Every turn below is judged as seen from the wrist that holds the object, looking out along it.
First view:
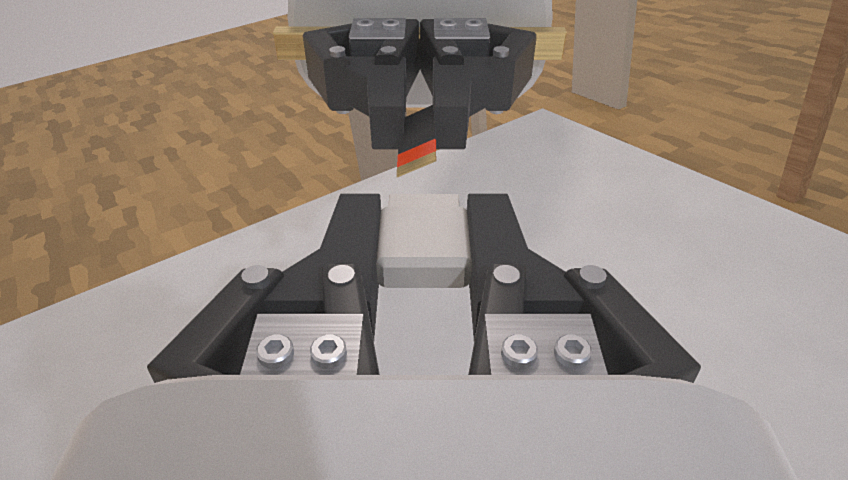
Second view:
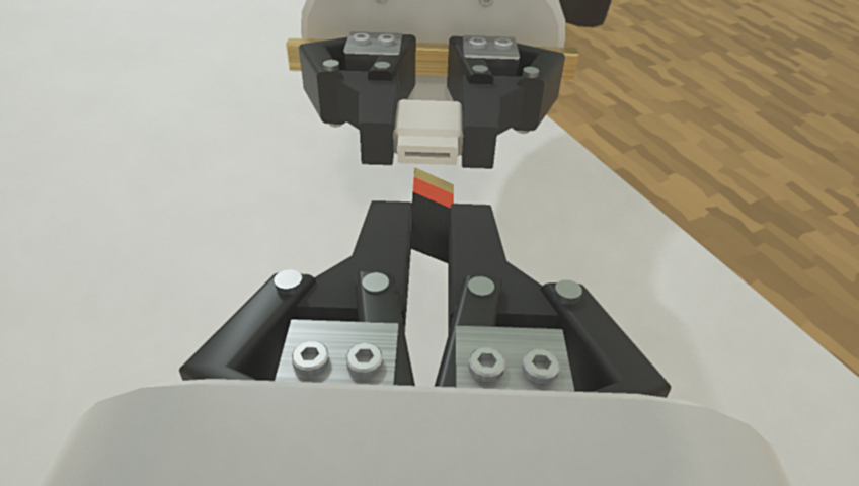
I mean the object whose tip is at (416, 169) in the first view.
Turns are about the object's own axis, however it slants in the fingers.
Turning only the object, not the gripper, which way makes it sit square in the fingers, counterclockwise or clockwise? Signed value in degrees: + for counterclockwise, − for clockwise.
26

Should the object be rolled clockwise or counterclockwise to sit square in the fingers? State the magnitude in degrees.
Counterclockwise, 26 degrees
